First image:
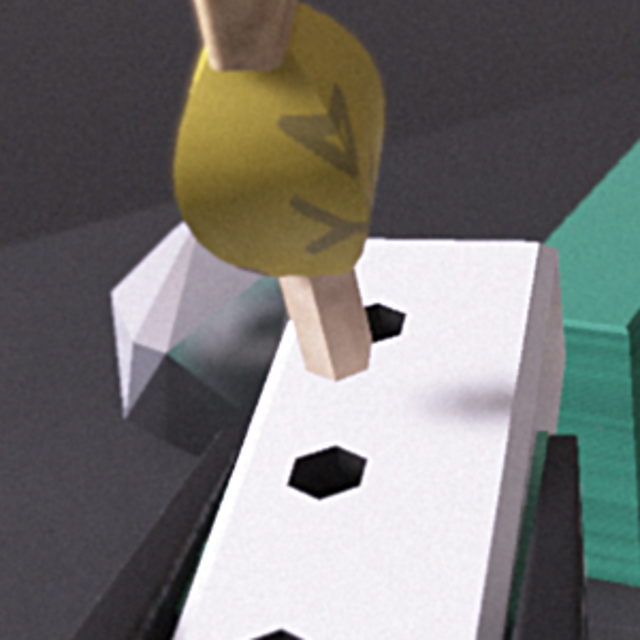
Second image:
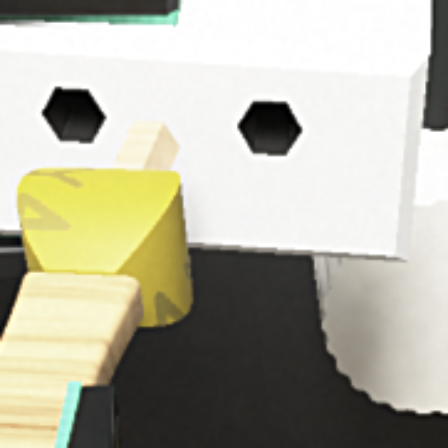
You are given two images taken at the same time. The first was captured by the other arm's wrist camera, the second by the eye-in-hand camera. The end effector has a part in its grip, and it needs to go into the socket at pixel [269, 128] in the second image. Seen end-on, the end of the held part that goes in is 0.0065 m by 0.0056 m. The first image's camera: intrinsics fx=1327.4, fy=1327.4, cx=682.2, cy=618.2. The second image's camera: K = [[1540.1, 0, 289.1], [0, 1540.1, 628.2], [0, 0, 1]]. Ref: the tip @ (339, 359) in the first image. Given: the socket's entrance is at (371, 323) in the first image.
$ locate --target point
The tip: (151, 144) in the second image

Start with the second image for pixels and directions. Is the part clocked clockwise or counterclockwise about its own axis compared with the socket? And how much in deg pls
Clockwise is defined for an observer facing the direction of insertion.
4.2 degrees counterclockwise

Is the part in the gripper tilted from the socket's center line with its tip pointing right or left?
Right
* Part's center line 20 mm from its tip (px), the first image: (289, 158)
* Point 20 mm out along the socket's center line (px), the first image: (333, 130)
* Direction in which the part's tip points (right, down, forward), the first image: [-0.01, 0.62, 0.78]
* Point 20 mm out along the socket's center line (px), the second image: (252, 222)
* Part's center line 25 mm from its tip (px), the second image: (97, 267)
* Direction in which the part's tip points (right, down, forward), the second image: [0.15, -0.70, 0.70]
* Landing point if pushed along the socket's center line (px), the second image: (158, 122)
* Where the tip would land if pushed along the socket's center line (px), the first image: (349, 403)

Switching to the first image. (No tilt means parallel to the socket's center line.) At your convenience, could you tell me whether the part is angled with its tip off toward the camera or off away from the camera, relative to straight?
Away

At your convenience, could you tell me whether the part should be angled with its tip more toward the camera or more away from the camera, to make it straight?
Toward
